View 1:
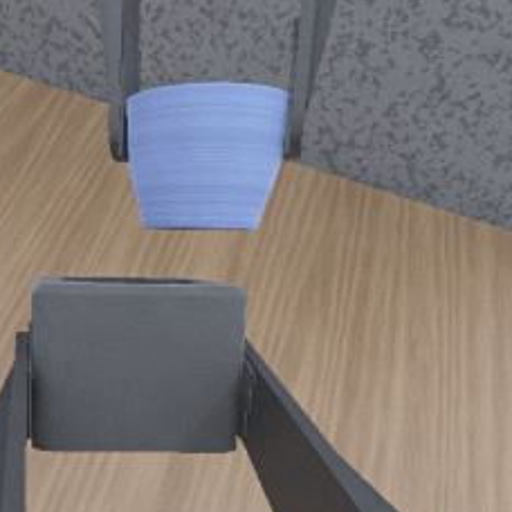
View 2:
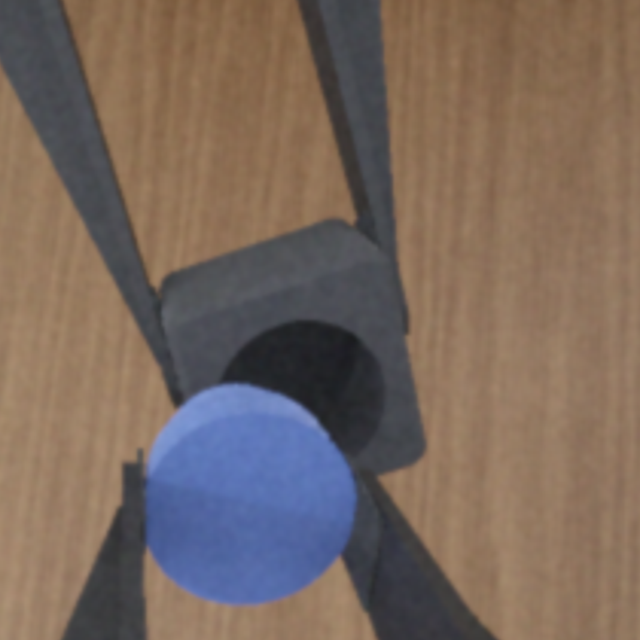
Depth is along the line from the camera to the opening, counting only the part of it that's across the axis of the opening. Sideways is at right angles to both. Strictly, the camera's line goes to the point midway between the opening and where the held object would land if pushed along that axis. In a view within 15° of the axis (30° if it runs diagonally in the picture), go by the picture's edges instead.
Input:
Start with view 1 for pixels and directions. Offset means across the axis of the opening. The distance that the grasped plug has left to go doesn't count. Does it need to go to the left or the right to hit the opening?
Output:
left
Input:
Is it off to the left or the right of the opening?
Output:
right
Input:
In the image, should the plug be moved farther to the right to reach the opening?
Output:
No
